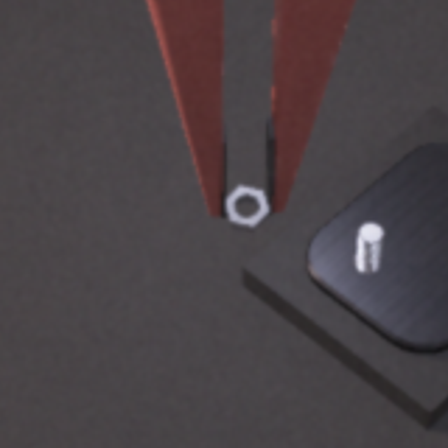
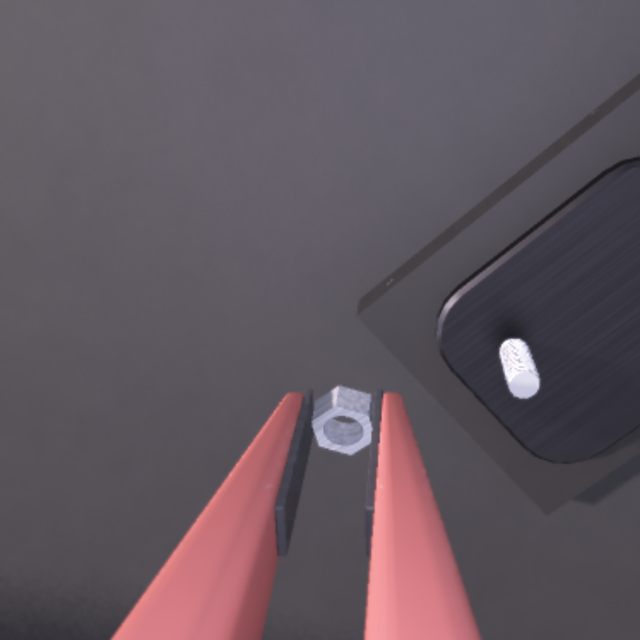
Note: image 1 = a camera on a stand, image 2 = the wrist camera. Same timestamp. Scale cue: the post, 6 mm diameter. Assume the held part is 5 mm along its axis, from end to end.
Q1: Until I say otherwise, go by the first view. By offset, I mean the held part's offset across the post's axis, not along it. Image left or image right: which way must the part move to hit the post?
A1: Image right

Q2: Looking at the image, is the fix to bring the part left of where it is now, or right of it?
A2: The fix is to bring it right.

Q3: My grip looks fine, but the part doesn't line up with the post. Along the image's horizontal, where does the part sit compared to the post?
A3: To the left of it.

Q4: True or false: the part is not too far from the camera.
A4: True

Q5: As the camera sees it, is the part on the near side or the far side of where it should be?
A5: the near side

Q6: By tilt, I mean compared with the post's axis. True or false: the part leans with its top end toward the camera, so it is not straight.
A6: True

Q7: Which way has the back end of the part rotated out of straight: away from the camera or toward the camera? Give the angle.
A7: Toward the camera, 13°

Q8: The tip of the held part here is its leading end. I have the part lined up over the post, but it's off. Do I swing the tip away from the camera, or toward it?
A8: Toward the camera.
